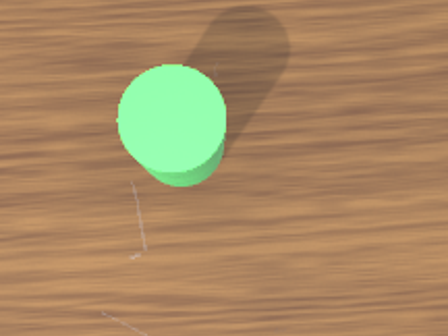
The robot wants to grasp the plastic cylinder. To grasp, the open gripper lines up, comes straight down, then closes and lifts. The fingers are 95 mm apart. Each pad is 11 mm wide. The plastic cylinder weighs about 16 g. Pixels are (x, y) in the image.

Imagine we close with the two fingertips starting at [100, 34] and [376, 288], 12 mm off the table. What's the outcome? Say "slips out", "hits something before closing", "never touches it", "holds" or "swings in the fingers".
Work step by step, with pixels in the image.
Way in: clear.
The fingers overlap it by 32 mm from their tips.
Width at the pads: 22 mm
Once gripped, the pads press on it head-on.
Weight: about 16 g
Center of mass: [177, 133], 7 mm horizontally from the middle of where it's gripped
The pads can hold that.
Answer: holds
